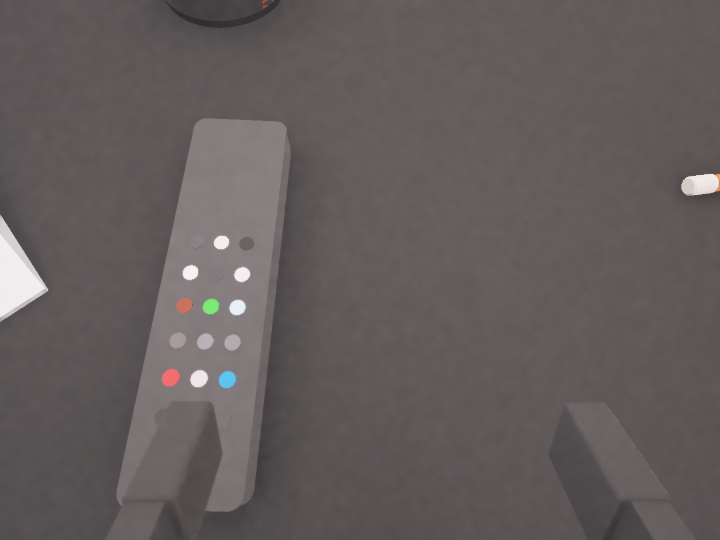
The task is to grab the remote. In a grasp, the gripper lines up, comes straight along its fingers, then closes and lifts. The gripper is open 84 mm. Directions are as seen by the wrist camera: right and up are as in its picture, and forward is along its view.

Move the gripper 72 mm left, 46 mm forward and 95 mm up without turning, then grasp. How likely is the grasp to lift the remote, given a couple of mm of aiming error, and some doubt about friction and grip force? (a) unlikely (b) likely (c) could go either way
a

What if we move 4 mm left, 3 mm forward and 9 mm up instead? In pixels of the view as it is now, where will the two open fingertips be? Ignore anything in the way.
[204, 390] and [533, 392]

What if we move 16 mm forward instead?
[236, 408] and [530, 409]

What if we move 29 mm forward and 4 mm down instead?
[248, 407] and [514, 408]
